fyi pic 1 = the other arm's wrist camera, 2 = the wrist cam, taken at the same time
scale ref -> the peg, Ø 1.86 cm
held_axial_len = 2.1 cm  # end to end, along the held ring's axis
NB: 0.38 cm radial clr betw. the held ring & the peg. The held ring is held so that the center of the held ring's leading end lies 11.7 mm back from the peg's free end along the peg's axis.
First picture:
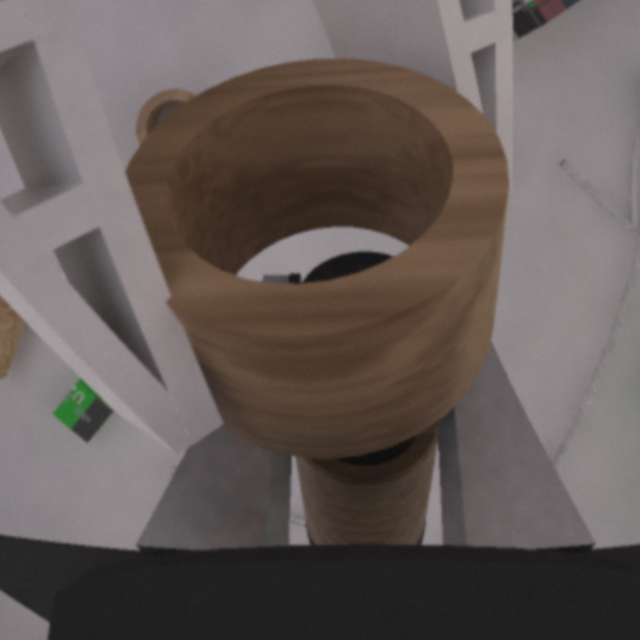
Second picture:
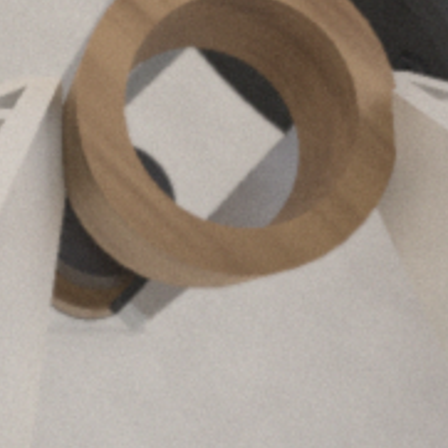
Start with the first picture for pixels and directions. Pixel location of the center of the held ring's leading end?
[331, 312]

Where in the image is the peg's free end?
[364, 299]

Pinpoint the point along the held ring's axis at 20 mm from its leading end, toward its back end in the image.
[309, 182]

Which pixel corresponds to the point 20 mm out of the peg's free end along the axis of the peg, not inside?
[364, 184]

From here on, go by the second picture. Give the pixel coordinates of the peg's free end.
[107, 207]

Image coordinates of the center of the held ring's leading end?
[201, 146]

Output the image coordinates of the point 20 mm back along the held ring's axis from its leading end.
[242, 110]

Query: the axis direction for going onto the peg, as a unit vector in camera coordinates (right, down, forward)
[-0.19, 0.21, 0.96]

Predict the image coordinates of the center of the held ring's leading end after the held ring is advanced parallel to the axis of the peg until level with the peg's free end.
[190, 162]

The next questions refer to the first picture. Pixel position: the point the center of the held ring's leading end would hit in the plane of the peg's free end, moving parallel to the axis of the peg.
[335, 374]

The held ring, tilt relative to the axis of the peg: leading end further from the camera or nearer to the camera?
Further

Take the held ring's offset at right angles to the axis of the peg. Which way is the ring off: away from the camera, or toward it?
toward

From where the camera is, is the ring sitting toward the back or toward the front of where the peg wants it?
front

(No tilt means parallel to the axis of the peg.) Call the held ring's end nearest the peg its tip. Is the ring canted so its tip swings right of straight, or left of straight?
Right

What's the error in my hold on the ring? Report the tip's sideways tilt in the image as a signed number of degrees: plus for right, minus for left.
4°

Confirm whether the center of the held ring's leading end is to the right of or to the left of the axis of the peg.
Left

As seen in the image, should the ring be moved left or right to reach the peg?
Right
